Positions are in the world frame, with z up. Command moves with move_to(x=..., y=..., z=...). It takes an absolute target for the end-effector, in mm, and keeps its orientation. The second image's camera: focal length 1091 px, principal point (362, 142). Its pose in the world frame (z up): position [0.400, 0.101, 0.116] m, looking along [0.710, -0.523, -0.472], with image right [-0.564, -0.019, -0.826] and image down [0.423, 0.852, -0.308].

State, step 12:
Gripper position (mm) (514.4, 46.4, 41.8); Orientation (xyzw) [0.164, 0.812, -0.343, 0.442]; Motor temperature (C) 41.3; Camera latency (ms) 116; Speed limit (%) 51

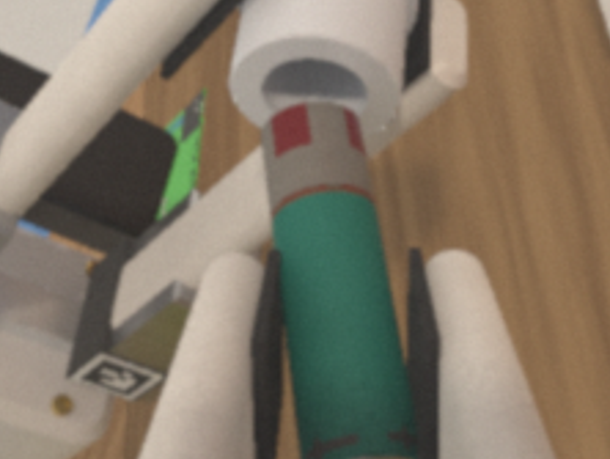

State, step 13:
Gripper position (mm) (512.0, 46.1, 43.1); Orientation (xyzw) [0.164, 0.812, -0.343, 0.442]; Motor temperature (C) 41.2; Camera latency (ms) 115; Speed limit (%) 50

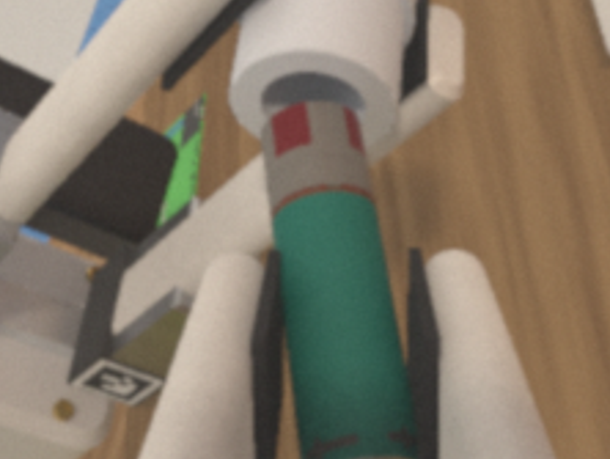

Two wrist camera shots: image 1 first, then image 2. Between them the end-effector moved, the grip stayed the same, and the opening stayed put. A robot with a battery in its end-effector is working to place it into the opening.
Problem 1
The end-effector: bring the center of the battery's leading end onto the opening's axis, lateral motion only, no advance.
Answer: move_to(x=511.6, y=46.1, z=43.3)
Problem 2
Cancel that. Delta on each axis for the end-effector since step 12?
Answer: (-2.4, -0.3, 1.3)
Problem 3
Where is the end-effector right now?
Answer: (512.0, 46.1, 43.1)
